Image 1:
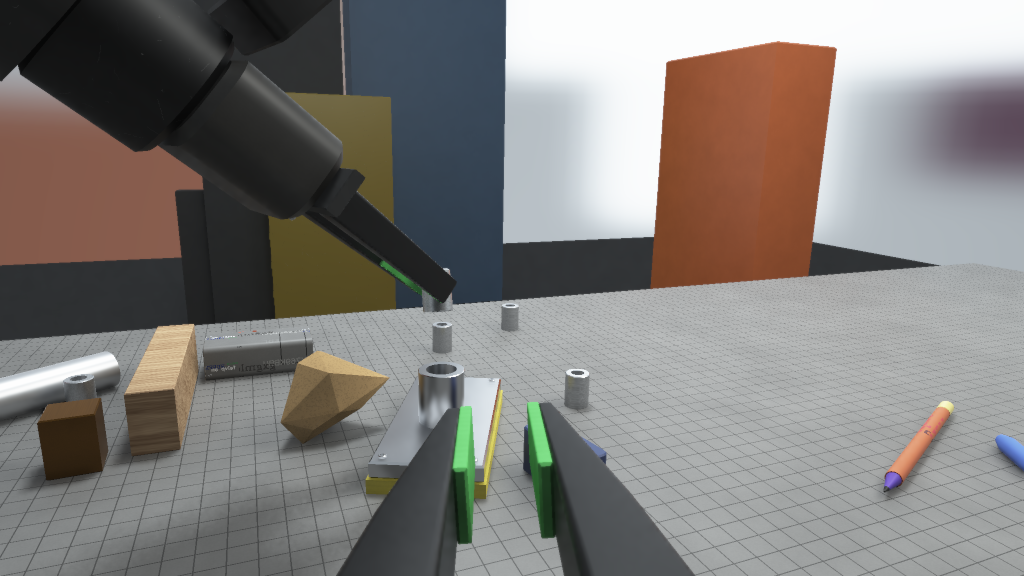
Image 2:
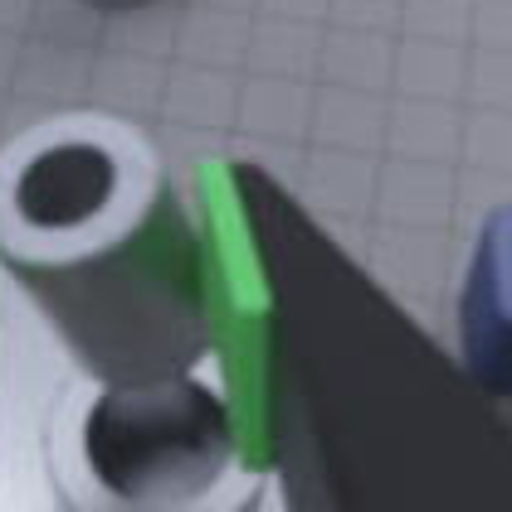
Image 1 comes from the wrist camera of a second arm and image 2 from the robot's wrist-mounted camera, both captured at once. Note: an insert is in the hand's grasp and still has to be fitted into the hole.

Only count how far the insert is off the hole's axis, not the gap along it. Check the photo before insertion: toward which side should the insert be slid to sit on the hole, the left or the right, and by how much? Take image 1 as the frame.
The right, 1 mm

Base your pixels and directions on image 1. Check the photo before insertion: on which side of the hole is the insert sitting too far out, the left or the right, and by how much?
The left, 1 mm

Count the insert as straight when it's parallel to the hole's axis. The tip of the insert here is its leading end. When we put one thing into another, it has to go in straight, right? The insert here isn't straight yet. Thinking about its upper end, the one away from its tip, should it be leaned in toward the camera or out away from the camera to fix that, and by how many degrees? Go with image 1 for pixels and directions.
In toward the camera, 17 degrees.

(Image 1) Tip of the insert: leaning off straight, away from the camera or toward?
Toward

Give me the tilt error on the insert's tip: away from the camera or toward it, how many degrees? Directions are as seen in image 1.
Toward the camera, 17°

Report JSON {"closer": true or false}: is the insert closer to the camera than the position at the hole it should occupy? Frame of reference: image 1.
{"closer": false}

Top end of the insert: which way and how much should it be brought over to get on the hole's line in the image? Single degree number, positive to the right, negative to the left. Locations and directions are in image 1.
4°

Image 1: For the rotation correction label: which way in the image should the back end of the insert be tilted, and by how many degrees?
Right, 4°

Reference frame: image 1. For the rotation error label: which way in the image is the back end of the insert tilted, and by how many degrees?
Left, 4°
